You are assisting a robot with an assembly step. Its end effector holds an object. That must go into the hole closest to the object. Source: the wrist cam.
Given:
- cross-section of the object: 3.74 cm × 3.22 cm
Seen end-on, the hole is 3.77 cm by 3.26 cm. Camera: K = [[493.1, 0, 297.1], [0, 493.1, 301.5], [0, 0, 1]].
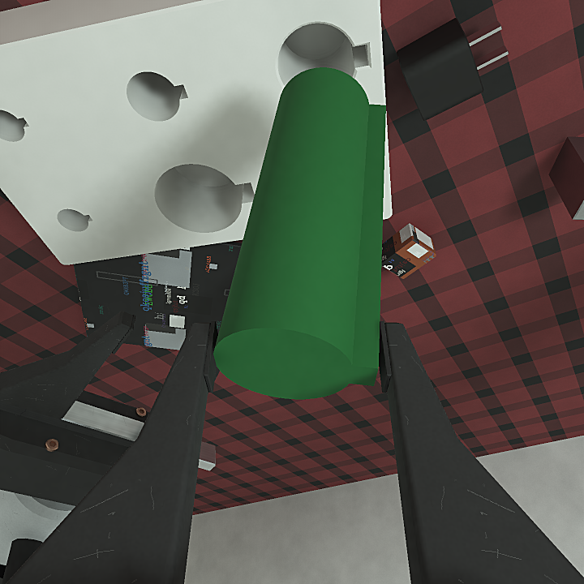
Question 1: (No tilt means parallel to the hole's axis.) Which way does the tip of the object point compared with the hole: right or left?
Right
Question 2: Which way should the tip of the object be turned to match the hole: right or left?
Left
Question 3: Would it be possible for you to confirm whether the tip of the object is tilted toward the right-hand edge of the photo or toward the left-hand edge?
It is tilted toward the right-hand edge.
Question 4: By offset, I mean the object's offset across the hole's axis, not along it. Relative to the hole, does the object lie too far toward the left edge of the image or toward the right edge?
It lies too far toward the right edge.
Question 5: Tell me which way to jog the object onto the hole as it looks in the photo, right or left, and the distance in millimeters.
Left, 2 millimeters
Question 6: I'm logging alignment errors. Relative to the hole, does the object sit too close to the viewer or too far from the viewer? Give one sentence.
It sits too close to the viewer.
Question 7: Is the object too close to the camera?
Yes.
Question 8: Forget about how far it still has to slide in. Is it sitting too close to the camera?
Yes
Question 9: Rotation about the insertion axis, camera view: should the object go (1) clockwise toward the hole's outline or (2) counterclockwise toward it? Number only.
2
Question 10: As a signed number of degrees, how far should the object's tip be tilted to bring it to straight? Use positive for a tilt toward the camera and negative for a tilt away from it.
-2°
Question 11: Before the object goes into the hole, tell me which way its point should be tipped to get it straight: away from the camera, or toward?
Away
